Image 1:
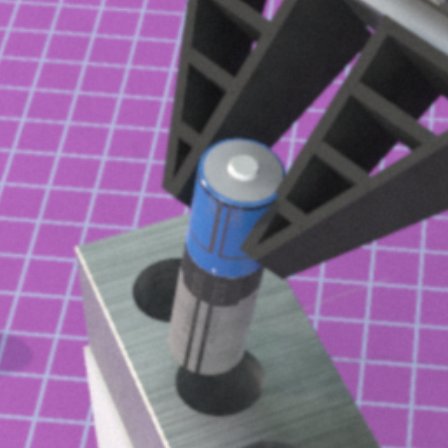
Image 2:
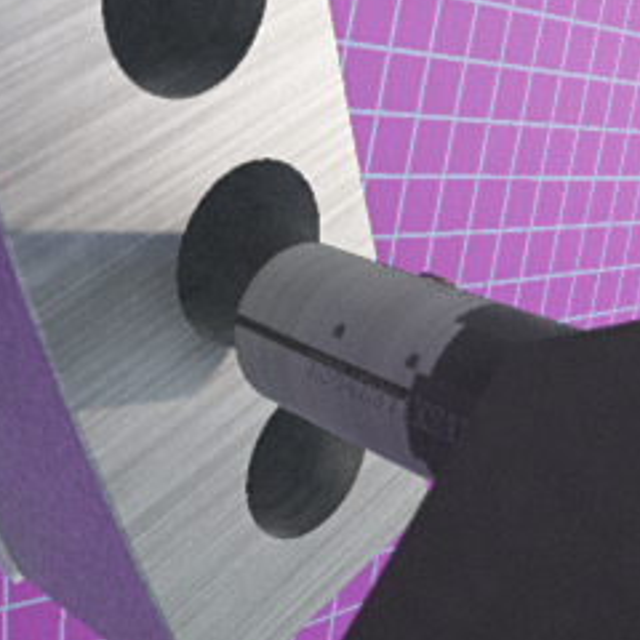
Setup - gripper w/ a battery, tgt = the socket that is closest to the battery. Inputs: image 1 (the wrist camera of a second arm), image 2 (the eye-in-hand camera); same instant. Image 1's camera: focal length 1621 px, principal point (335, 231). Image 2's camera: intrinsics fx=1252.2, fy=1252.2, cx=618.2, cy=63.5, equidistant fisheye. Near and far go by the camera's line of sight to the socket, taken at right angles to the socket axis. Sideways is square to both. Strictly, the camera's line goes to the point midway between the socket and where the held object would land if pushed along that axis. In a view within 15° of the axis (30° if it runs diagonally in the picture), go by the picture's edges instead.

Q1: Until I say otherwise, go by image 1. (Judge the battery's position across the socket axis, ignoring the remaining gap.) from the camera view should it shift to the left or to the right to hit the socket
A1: to the right
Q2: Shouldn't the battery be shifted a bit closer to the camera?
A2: Yes
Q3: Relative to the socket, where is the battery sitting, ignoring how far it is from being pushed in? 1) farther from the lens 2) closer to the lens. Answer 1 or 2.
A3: 1
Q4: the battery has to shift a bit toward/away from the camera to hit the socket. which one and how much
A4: toward, 5.6 mm
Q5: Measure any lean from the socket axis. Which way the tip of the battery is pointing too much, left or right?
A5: It points too much to the left.
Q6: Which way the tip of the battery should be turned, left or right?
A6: It should be turned to the right.
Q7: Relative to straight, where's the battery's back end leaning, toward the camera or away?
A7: It's leaning toward the camera.
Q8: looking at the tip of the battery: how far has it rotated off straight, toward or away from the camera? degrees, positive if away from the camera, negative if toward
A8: +5.4°
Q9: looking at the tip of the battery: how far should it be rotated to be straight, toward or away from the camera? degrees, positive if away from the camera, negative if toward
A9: -5.4°
